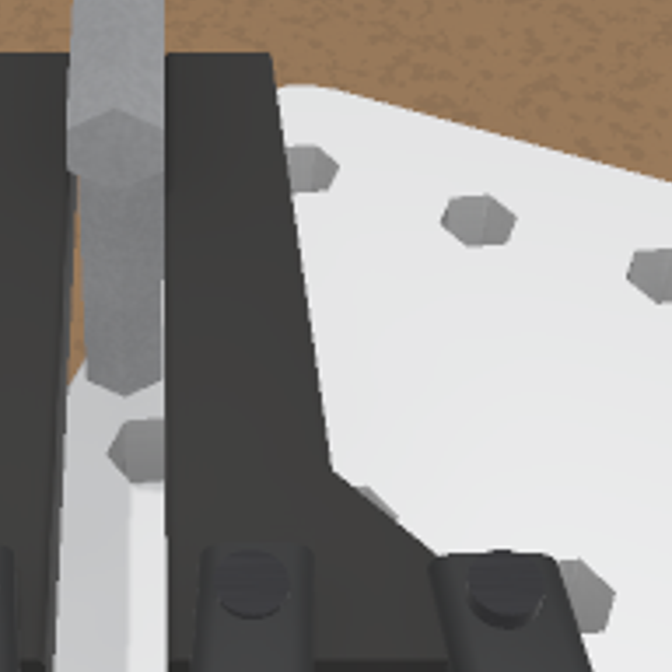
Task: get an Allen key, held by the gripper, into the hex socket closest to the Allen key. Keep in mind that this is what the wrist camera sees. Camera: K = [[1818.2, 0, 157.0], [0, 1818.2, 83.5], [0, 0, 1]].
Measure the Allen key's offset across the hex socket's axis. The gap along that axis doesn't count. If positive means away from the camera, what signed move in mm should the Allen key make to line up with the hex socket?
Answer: -4.9 mm
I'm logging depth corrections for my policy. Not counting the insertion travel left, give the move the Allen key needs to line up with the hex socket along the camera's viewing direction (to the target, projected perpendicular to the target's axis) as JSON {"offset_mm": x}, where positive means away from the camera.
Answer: {"offset_mm": -4.9}
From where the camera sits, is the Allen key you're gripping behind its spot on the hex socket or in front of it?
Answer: Behind
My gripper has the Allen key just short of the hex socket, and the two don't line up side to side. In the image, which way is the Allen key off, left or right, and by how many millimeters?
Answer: Left, 2.4 mm
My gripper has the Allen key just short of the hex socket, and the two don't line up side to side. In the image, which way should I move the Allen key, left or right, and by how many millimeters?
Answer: Right, 2.4 mm
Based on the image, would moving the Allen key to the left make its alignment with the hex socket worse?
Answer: Yes
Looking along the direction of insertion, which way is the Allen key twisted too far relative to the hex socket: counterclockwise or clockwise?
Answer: counterclockwise
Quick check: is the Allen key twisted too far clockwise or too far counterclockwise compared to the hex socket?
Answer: counterclockwise
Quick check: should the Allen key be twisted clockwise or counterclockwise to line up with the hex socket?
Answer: clockwise
